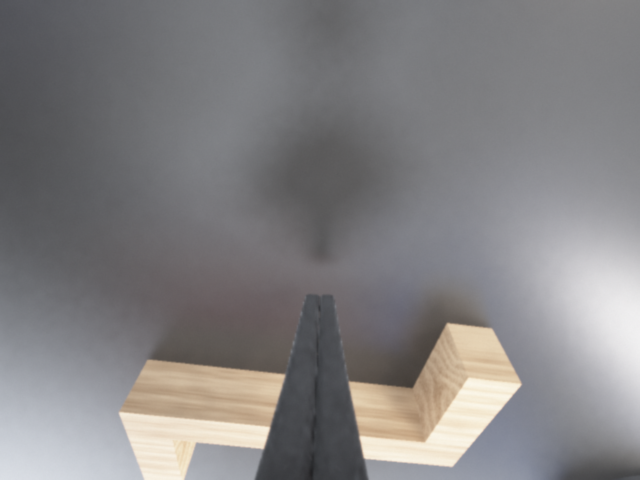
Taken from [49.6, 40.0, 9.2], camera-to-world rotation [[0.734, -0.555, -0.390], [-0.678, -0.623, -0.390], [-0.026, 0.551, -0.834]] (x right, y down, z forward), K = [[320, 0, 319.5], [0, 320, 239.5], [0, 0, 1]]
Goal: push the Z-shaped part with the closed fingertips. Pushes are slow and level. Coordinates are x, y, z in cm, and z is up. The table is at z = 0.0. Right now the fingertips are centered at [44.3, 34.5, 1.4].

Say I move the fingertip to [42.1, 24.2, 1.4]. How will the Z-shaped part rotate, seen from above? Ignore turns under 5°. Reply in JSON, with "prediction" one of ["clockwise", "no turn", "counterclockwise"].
{"prediction": "clockwise"}

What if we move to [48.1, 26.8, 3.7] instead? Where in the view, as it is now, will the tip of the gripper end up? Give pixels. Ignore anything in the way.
[568, 427]
